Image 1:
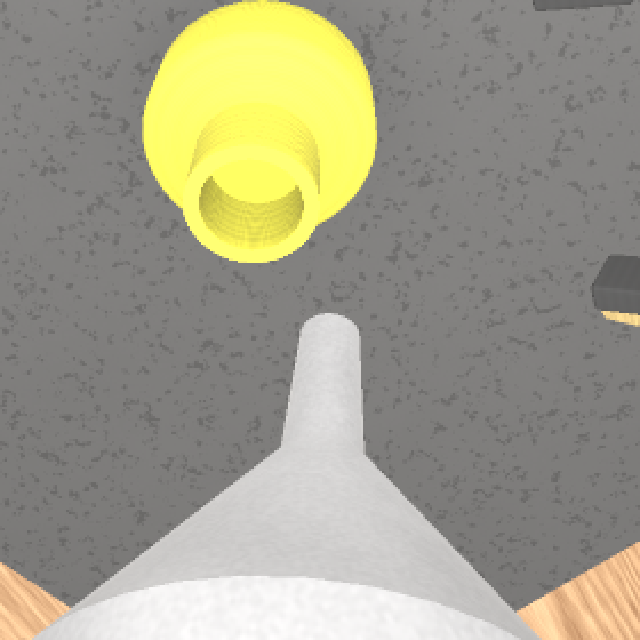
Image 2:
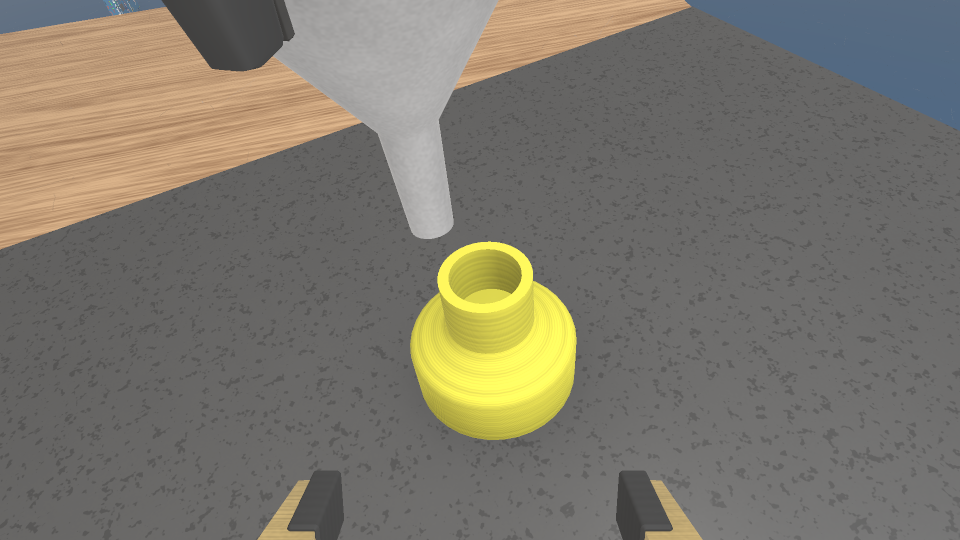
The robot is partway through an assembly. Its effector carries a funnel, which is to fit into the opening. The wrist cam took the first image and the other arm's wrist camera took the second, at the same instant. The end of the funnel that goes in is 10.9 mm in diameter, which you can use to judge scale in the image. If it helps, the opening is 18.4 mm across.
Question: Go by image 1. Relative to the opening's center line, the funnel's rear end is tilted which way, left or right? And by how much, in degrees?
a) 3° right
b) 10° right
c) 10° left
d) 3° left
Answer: d
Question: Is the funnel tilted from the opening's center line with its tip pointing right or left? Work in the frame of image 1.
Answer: Right
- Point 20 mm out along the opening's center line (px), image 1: x=242, y=273
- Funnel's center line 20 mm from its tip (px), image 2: x=410, y=136
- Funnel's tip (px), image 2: x=432, y=224
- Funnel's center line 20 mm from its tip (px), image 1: x=322, y=445
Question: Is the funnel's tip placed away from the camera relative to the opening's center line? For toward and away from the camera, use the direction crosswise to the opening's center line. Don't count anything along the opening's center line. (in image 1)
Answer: Yes
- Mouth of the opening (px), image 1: x=251, y=205
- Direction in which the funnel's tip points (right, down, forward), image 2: [0.13, 0.73, 0.67]
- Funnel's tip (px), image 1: x=330, y=336
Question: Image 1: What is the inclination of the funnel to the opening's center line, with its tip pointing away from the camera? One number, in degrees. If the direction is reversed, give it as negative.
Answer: -4
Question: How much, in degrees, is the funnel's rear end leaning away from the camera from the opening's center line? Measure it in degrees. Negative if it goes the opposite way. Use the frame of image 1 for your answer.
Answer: 4
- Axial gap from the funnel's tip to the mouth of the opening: 29 mm
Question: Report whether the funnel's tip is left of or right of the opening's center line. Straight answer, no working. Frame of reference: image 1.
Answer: Right
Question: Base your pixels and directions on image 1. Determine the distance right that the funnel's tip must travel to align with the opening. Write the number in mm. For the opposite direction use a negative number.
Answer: -14
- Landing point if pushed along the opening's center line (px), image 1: x=327, y=229
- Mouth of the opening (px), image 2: x=484, y=275
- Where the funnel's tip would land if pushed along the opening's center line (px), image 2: x=450, y=313
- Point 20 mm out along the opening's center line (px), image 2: x=477, y=215
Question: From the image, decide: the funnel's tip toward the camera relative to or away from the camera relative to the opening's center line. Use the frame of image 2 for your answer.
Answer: Toward
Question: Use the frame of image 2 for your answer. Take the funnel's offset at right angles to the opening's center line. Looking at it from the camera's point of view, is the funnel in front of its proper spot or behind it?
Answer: front
